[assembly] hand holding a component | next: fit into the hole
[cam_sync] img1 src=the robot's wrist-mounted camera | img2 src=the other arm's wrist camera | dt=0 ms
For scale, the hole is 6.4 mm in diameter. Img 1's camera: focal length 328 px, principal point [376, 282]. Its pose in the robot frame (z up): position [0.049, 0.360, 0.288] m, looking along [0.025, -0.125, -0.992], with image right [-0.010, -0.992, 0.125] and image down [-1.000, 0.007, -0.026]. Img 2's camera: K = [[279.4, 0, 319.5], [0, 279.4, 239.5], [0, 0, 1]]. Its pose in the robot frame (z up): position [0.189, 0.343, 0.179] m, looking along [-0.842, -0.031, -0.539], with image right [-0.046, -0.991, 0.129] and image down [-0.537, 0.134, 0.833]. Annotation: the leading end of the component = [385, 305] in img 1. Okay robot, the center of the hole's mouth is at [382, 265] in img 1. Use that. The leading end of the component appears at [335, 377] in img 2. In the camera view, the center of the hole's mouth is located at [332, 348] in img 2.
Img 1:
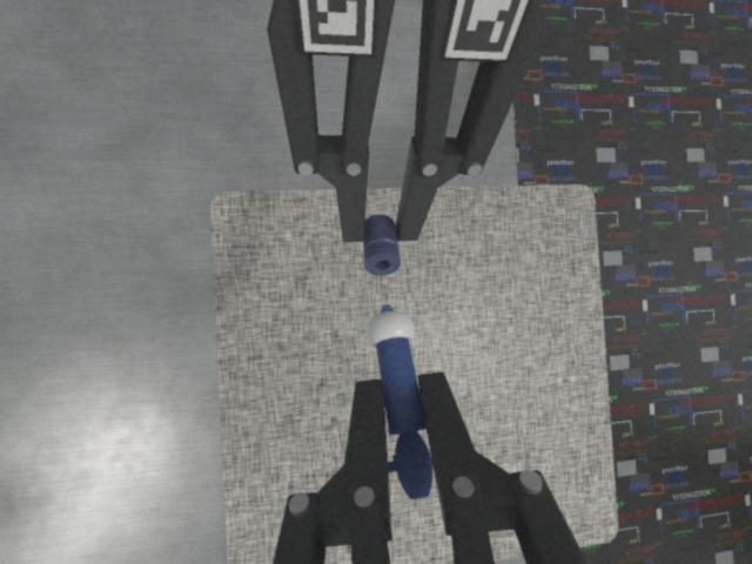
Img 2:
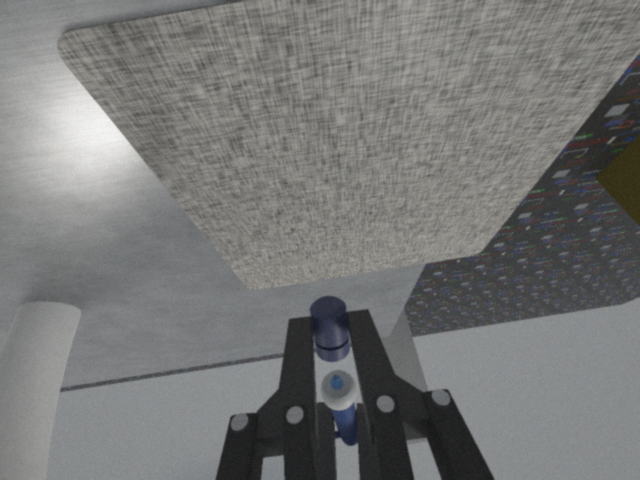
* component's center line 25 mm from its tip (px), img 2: [342, 405]
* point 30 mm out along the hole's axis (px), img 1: [390, 329]
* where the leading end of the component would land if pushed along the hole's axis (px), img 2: [331, 346]

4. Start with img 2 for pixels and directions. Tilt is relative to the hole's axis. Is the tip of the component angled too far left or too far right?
Too far left

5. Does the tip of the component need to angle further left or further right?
Further right
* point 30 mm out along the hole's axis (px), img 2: [338, 395]
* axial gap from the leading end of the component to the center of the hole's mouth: 19.1 mm
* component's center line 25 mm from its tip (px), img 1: [397, 371]

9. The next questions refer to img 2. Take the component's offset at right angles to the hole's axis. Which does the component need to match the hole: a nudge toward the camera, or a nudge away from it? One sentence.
It needs a nudge toward the camera.
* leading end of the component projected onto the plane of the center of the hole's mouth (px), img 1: [381, 266]

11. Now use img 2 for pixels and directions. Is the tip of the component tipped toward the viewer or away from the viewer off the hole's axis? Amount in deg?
8° toward
